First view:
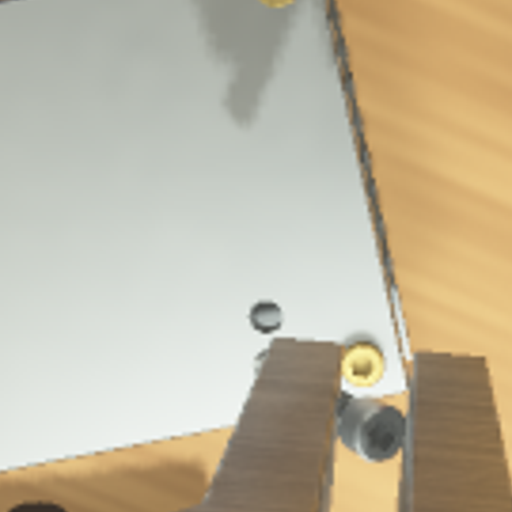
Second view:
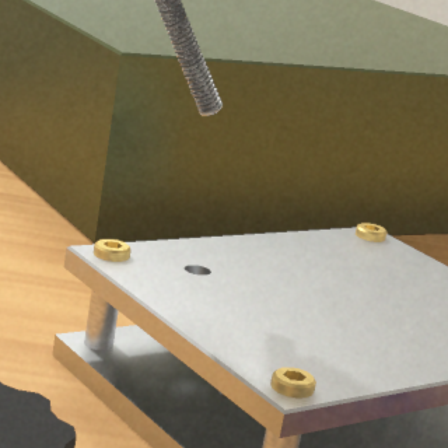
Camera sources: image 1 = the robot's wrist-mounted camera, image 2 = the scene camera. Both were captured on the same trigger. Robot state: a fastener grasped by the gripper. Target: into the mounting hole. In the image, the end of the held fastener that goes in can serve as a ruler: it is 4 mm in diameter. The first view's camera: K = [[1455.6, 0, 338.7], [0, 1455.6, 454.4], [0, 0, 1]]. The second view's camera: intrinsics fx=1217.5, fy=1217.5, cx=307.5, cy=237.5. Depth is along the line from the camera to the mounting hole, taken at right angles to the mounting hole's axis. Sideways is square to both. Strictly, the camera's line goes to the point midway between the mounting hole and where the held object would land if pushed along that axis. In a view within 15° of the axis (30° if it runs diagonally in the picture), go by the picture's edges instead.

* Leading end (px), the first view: (267, 364)
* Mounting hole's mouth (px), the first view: (266, 317)
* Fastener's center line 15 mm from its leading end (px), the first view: (326, 400)
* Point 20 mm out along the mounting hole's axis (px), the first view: (249, 358)
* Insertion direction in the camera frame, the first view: [0.05, -0.34, 0.94]
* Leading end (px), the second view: (211, 109)
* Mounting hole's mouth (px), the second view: (197, 270)
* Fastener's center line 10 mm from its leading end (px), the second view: (188, 53)
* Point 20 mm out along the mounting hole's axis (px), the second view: (216, 156)
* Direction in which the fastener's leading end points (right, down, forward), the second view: [0.31, 0.82, 0.49]
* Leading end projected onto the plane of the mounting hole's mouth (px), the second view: (184, 273)
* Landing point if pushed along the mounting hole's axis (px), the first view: (287, 305)

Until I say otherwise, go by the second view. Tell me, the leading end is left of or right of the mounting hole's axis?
Left

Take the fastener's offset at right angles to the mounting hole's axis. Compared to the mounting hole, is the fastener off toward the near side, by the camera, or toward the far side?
Toward the near side, 2.7 mm.

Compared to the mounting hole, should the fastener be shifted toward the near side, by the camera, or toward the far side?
Toward the far side, 2.7 mm.

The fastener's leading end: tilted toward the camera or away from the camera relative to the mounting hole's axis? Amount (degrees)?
13° away

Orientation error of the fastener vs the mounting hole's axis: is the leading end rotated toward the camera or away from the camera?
Away

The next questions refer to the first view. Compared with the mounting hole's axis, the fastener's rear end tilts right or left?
Right

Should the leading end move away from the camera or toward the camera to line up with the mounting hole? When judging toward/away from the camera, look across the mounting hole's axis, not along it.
Away

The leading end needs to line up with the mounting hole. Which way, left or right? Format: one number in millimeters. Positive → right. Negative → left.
-2.2
